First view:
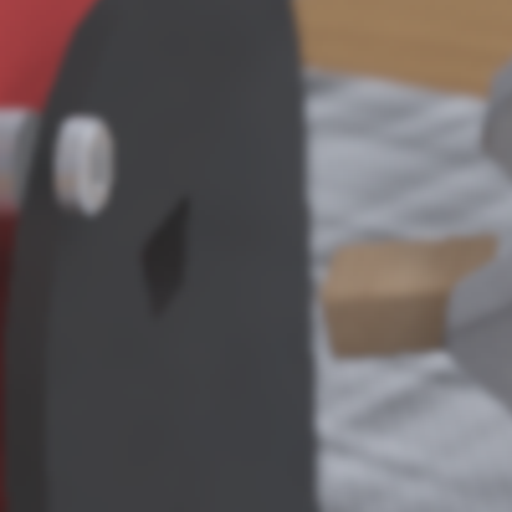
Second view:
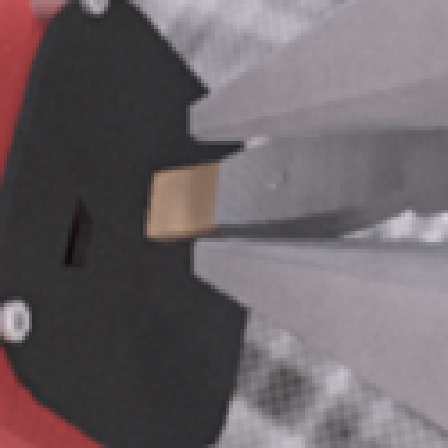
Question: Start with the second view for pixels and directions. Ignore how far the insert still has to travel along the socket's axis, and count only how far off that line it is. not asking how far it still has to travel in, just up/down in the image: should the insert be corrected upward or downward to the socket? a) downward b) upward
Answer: a
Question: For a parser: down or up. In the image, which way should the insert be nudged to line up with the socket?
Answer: down
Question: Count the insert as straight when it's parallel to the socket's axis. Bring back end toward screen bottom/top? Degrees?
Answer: Toward screen bottom, 8°
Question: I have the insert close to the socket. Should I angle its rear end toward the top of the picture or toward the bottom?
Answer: Bottom
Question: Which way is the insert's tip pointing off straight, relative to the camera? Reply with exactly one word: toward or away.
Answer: away
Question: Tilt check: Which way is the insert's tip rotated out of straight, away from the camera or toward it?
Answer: The tip is rotated 2° away from the camera.
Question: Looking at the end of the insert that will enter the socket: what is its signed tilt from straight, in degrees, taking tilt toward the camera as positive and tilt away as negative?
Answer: -2°
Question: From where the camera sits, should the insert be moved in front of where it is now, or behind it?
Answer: in front
